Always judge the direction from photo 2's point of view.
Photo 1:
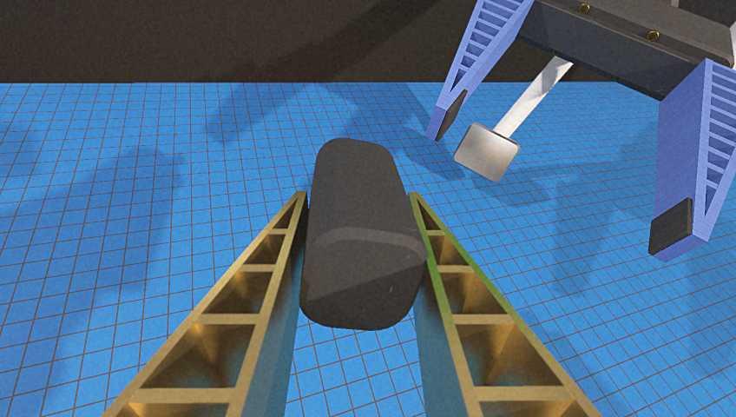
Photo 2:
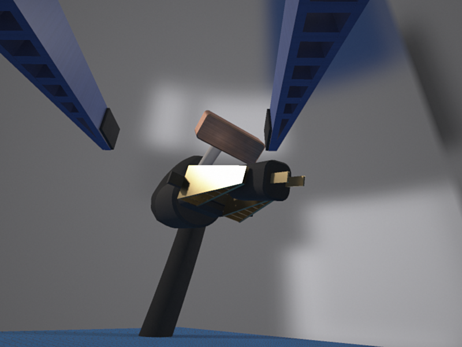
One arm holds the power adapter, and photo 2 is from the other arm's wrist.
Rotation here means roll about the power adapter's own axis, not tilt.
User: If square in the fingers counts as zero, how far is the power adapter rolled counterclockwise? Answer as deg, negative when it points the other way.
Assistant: 12
